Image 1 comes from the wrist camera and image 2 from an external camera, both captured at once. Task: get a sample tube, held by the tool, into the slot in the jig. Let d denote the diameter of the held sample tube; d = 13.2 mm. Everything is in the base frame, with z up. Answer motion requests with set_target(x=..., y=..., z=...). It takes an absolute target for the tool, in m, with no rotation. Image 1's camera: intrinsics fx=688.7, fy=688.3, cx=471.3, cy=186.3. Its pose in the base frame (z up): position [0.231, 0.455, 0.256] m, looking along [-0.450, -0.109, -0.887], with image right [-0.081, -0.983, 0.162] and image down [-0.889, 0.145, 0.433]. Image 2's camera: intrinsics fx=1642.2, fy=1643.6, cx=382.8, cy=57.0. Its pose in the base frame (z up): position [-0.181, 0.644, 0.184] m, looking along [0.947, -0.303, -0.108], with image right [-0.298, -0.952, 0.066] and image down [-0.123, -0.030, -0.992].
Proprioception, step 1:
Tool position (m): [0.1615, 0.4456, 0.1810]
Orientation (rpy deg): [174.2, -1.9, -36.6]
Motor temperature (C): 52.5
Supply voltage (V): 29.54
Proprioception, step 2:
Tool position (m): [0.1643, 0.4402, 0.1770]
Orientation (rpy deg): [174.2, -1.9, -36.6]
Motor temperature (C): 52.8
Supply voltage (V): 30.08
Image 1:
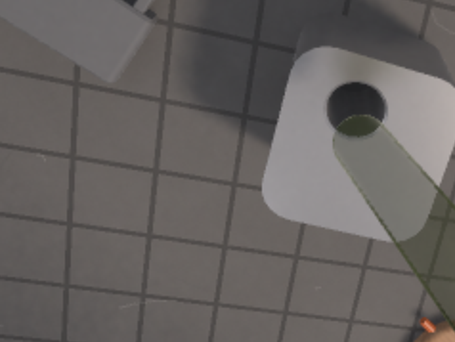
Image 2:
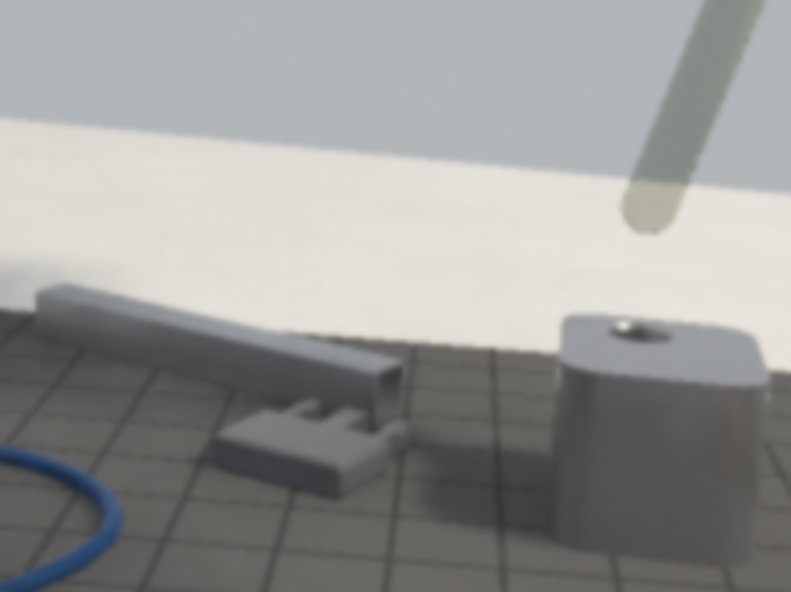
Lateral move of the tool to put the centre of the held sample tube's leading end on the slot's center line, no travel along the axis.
set_target(x=0.1610, y=0.4397, z=0.1770)
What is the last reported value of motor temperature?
52.8 C
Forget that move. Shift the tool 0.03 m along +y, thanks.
set_target(x=0.1643, y=0.4702, z=0.1770)
